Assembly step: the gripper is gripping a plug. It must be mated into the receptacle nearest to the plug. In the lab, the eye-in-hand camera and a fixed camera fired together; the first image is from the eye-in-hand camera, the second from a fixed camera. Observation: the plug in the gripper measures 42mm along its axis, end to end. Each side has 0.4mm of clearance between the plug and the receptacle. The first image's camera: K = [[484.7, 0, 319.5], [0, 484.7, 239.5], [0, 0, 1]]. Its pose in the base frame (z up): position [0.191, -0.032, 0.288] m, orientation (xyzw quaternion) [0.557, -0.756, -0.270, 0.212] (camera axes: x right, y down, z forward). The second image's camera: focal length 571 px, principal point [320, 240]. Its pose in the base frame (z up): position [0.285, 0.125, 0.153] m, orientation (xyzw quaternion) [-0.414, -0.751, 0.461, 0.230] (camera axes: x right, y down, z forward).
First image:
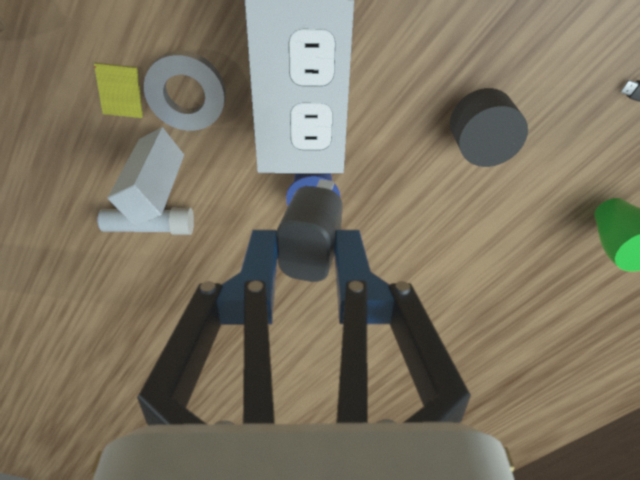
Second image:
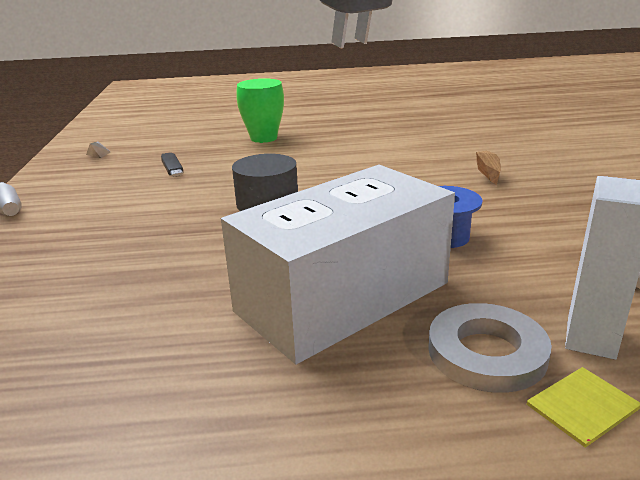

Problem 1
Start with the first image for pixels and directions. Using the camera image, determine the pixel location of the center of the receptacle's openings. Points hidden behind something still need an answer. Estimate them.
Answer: [311, 127]
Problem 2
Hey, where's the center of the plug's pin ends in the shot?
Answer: [326, 193]
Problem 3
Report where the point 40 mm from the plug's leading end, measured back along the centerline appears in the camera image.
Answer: [303, 251]
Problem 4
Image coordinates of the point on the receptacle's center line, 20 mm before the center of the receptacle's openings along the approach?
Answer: [311, 145]
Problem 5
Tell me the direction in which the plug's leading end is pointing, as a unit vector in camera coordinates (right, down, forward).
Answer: [0.23, -0.62, 0.75]
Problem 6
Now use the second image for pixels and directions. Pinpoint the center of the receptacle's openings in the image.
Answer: [361, 190]
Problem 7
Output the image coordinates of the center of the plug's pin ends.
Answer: [349, 43]
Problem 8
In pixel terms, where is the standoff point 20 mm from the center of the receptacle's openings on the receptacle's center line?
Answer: [361, 149]
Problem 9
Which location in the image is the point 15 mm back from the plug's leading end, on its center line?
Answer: [354, 6]
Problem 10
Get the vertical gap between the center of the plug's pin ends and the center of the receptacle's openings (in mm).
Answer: 64.6 mm
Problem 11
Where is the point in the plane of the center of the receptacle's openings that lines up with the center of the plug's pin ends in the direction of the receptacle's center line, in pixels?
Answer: [350, 187]
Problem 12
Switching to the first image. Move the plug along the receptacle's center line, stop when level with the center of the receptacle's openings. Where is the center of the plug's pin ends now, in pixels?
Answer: [322, 125]
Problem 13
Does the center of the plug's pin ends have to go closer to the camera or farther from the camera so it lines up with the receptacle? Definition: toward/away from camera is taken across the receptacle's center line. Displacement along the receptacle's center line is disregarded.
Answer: farther
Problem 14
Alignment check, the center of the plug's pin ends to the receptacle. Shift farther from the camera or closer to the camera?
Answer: farther
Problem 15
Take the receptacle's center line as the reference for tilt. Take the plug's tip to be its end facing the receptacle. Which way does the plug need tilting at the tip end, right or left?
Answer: Left
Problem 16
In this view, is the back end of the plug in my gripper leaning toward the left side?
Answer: Yes
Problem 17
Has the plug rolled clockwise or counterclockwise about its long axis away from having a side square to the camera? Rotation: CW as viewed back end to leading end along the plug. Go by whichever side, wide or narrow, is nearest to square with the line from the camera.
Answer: counterclockwise
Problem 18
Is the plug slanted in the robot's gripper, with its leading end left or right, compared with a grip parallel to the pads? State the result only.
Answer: right
